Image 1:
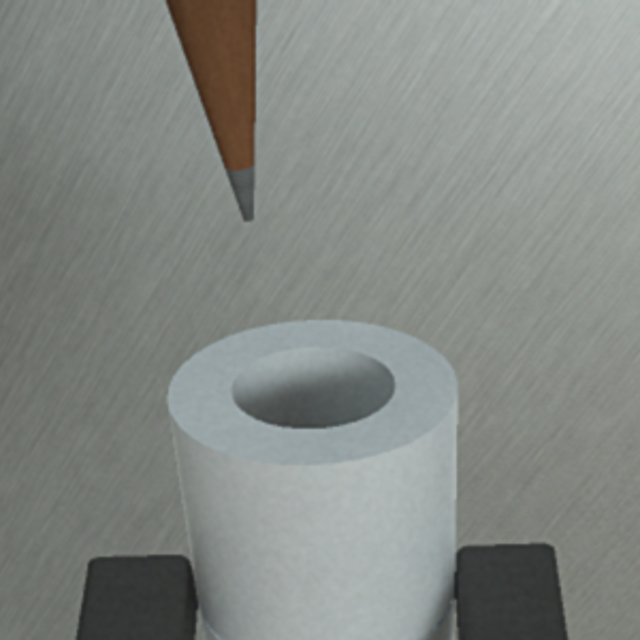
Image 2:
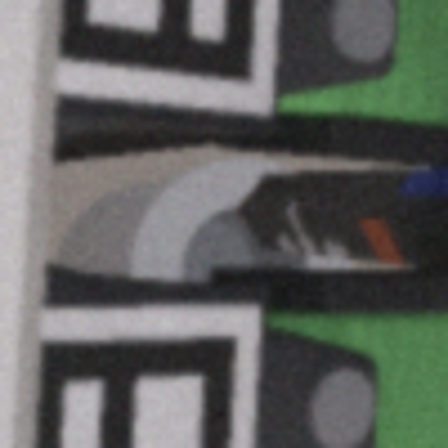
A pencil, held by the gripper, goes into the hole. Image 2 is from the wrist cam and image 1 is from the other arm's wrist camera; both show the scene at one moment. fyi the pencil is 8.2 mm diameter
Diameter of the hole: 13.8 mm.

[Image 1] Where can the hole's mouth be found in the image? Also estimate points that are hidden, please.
[313, 386]
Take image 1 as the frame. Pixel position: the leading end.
[248, 219]
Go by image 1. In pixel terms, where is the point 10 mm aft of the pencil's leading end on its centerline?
[228, 97]
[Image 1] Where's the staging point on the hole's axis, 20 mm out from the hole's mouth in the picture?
[297, 150]
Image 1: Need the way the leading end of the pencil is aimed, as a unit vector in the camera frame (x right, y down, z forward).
[0.05, 0.73, 0.68]
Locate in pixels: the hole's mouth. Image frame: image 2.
[245, 268]
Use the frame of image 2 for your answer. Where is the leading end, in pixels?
[239, 209]
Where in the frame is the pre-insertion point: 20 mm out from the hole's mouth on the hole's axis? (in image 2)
[303, 262]
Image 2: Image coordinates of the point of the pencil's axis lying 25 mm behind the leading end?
[300, 212]
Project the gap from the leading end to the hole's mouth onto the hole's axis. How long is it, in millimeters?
12.4 mm
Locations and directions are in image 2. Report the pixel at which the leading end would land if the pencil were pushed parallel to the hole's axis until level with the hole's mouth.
[206, 215]
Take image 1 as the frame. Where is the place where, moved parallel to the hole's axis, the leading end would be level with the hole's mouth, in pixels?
[261, 355]
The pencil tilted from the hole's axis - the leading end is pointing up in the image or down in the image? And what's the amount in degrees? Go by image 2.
Up, 3 degrees
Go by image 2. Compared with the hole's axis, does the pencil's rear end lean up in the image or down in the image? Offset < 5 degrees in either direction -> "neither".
neither
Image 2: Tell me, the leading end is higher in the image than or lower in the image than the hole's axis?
Higher
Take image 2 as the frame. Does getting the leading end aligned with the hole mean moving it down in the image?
Yes
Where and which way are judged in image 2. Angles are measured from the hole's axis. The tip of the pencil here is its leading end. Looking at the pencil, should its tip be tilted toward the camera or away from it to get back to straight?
toward
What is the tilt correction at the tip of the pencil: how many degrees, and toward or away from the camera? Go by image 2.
4° toward the camera
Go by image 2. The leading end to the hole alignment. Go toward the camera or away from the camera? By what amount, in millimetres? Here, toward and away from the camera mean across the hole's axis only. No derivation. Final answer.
Away, 3.4 mm
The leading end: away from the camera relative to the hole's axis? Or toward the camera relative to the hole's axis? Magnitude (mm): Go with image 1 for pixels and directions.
Away, 5.9 mm
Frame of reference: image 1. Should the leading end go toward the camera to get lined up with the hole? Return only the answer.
Yes
